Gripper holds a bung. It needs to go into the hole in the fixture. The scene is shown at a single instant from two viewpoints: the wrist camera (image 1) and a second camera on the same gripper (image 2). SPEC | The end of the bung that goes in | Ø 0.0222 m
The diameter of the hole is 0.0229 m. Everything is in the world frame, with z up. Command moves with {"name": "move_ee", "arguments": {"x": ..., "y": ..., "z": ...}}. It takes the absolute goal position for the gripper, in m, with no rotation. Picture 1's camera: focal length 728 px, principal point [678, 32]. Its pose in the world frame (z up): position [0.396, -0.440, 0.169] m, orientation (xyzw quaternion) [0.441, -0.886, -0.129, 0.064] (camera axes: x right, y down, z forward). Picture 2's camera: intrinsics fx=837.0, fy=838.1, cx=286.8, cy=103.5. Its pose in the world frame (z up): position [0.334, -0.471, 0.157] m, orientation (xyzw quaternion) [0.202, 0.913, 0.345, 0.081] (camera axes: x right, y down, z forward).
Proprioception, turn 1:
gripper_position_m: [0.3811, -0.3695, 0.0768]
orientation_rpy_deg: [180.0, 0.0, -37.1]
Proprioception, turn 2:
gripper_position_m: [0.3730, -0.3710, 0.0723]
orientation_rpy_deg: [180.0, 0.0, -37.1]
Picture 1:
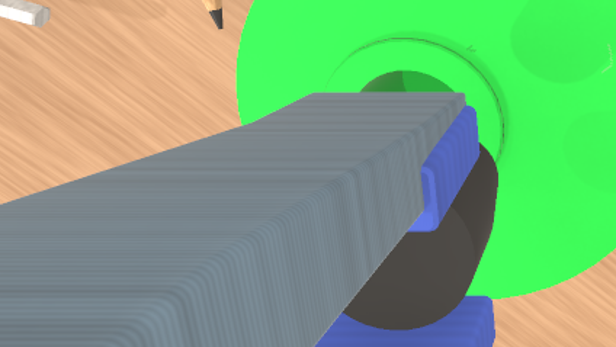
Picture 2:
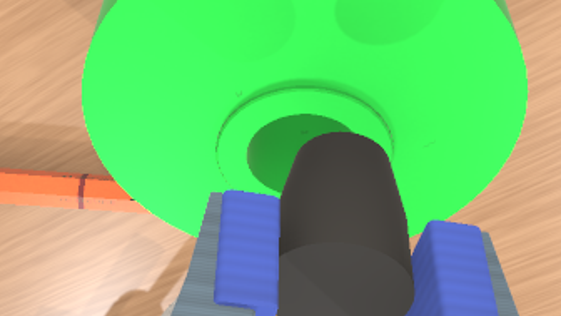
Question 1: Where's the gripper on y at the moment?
-0.3710

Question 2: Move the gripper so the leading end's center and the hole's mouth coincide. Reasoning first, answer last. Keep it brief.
Now at [0.3730, -0.3710, 0.0723]
Move by [0.0099, 0.0059, -0.0119]
x: 0.3730 + 0.0099 = 0.3829
y: -0.3710 + 0.0059 = -0.3651
z: 0.0723 - 0.0119 = 0.0604
Answer: {"name": "move_ee", "arguments": {"x": 0.3829, "y": -0.3651, "z": 0.0604}}

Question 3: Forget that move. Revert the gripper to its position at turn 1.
{"name": "move_ee", "arguments": {"x": 0.3811, "y": -0.3695, "z": 0.0768}}

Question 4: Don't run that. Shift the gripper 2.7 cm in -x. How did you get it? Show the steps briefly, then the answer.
Now at [0.3730, -0.3710, 0.0723]
Move by [-0.0270, 0.0000, 0.0000]
x: 0.3730 - 0.0270 = 0.3460
y: -0.3710 + 0.0000 = -0.3710
z: 0.0723 + 0.0000 = 0.0723
Answer: {"name": "move_ee", "arguments": {"x": 0.3460, "y": -0.3710, "z": 0.0723}}
